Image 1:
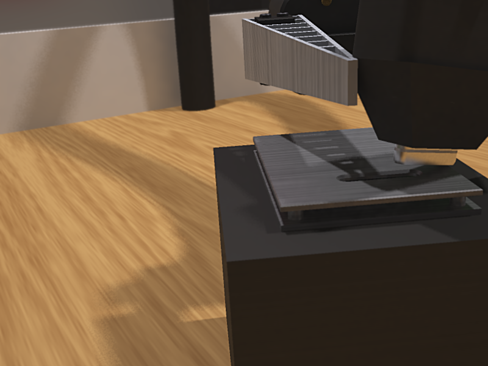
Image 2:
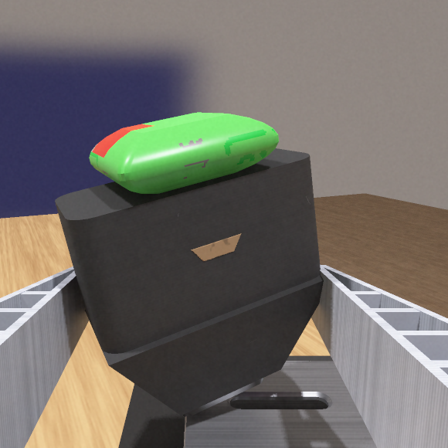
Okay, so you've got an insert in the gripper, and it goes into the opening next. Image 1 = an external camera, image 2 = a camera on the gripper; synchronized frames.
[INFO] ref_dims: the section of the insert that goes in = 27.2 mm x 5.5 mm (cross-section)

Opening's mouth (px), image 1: (379, 175)
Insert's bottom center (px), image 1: (424, 163)
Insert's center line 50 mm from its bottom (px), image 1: (448, 14)
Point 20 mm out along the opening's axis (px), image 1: (380, 118)
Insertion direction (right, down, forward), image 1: [0.06, 0.95, 0.31]
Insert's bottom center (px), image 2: (222, 393)
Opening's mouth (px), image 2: (279, 400)
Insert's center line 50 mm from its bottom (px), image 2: (192, 228)
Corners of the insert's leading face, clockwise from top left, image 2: (178, 407), (256, 371), (266, 381), (185, 418)
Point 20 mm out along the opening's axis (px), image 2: (281, 335)
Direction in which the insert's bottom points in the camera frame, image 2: [0.17, 0.94, 0.31]
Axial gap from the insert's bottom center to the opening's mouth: 2.6 mm
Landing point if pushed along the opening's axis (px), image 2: (222, 402)
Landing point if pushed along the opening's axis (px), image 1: (424, 170)

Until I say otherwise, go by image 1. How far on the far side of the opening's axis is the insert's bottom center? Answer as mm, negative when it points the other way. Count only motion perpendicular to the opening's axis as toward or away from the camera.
6.2

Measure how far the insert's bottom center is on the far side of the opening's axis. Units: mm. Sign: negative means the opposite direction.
6.2

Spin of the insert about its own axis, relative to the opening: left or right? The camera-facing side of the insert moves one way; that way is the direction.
Right

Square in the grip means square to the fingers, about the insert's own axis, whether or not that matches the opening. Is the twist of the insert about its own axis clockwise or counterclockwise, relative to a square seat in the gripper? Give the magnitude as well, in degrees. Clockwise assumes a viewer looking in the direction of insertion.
Counterclockwise, 24°

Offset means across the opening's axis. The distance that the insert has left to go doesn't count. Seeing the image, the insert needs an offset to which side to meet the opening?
The left

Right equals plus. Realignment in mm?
-14.9 mm

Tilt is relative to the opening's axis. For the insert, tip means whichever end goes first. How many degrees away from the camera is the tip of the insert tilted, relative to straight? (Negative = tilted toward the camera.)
-9°

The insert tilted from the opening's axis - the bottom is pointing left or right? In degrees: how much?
Left, 7°

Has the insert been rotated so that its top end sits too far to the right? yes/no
yes

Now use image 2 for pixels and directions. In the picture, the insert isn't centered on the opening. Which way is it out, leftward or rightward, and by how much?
Leftward, 15.8 mm

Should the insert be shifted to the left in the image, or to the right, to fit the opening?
It should be shifted to the right.
